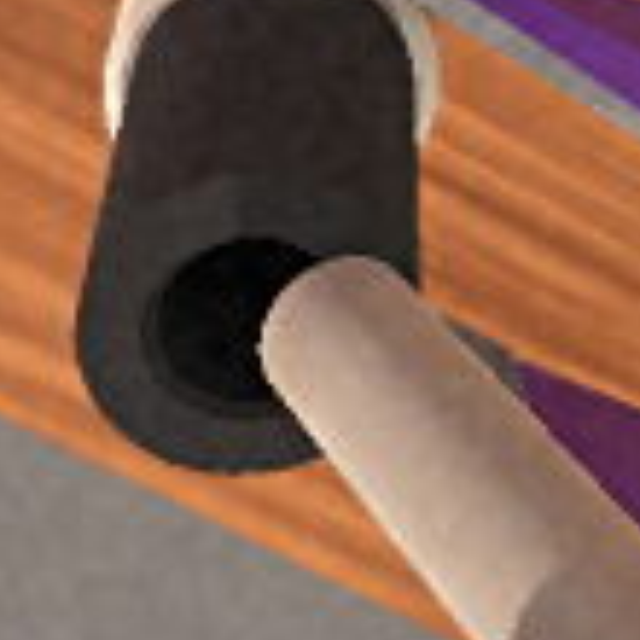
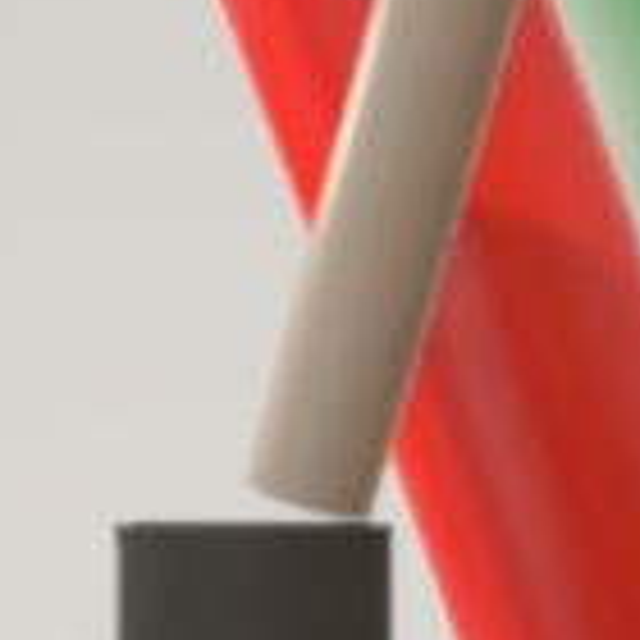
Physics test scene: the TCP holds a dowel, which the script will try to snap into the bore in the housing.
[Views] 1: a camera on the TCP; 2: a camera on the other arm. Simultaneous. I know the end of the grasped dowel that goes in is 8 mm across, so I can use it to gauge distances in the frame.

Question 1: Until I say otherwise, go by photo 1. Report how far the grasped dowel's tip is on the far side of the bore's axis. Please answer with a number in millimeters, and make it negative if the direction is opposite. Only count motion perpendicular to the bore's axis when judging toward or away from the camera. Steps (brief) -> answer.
Photo 1: tip at [338, 330], bore at [251, 327]
Photo 2: tip at [307, 495], bore at [254, 523]
Let g be the gap along the axis, d the offset away from photo 1's camera, and s the offset to the right in photo 1
s ≈ 4.3 mm
In photo 1 it looks 0.1 mm out along the axis: 0.48 g + 0.88 d - 0.03 s = 0.1
In photo 2 it looks 1.6 mm out along the axis: 1.0 g + 0.01 d + 0.01 s = 1.6
Solving: g = 1.6 mm, d = -0.6 mm
So: -0.6

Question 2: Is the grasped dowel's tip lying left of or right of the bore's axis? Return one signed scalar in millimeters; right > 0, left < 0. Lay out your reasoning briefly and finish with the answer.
Tip at [338, 330], bore at [251, 327]
Gap along the axis ≈ 1.6 mm
Pushed straight in, it lands at [338, 315]
Its miss has a component of 86.6 px right
Scale that way ≈ 20.25 px/mm
Offset = 86.6 / 20.25 = 4.3 mm
So: +4.3

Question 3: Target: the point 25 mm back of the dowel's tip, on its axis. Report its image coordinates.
[545, 571]

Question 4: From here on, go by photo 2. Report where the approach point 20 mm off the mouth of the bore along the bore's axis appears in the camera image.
[252, 204]

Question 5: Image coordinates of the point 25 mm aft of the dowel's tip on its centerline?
[422, 91]

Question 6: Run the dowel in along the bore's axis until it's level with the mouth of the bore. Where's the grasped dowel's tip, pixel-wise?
[307, 522]

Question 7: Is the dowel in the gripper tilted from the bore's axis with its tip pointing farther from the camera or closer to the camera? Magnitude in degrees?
farther, 15°

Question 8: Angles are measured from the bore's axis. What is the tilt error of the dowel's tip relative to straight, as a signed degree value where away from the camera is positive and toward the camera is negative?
+15°
